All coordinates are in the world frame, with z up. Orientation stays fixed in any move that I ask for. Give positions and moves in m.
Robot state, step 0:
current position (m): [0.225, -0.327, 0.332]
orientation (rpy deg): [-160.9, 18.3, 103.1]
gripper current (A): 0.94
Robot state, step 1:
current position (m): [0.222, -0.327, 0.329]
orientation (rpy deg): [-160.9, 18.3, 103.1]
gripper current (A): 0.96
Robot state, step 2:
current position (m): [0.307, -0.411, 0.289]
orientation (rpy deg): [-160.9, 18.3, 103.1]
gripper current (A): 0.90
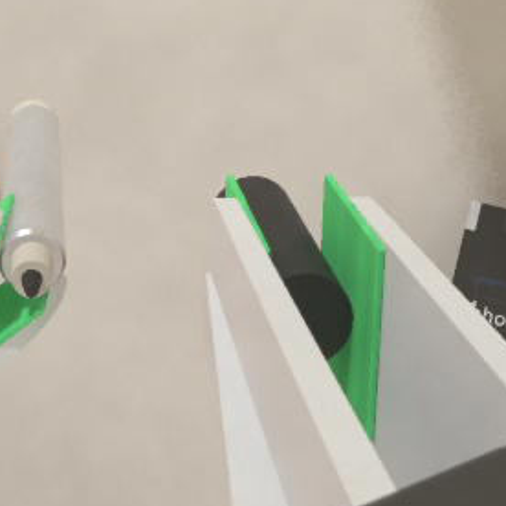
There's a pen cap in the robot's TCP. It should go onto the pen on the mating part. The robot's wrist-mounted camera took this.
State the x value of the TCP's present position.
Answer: 0.307
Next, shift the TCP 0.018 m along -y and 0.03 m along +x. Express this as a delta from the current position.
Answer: [0.030, -0.018, 0.000]
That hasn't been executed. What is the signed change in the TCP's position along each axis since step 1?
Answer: [0.085, -0.084, -0.040]
